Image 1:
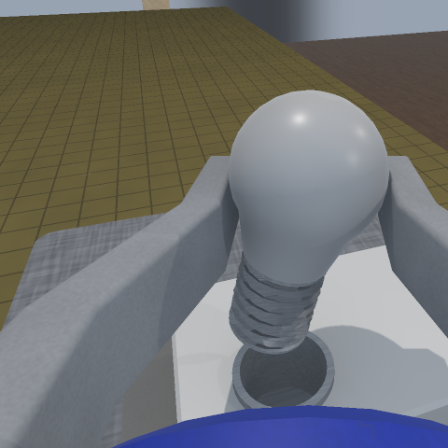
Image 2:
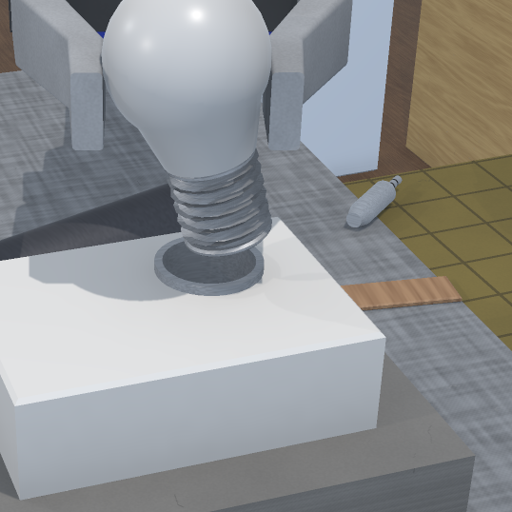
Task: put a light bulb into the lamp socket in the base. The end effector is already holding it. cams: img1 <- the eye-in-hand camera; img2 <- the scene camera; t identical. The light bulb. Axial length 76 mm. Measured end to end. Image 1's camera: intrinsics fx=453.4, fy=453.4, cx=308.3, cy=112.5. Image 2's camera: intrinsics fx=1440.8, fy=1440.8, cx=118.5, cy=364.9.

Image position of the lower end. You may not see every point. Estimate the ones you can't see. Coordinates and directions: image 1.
x=268, y=322

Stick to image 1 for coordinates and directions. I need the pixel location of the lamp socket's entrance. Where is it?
x=283, y=366

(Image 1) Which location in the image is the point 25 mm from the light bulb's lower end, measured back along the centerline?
x=285, y=256

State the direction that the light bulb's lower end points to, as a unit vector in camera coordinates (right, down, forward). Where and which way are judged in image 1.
[-0.24, 0.92, 0.30]

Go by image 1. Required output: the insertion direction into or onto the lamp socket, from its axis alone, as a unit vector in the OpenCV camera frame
[0.00, 0.94, 0.35]

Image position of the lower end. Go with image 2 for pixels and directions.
x=228, y=233

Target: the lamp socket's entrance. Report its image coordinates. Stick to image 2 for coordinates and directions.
x=209, y=260

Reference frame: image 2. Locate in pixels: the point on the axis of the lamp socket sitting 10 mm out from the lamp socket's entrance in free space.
x=210, y=229

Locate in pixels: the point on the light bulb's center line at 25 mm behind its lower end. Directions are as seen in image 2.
x=209, y=155

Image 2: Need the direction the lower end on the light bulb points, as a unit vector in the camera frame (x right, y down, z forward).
[0.24, 0.79, 0.57]

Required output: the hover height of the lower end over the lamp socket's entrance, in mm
12

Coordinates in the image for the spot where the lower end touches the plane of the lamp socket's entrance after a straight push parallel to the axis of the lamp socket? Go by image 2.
x=227, y=270

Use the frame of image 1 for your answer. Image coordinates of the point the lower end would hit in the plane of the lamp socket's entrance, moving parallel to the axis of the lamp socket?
x=269, y=350

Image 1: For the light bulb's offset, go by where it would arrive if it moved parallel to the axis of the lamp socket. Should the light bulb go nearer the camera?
Yes

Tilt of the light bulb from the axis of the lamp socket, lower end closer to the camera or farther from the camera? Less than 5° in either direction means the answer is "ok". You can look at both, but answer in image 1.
ok
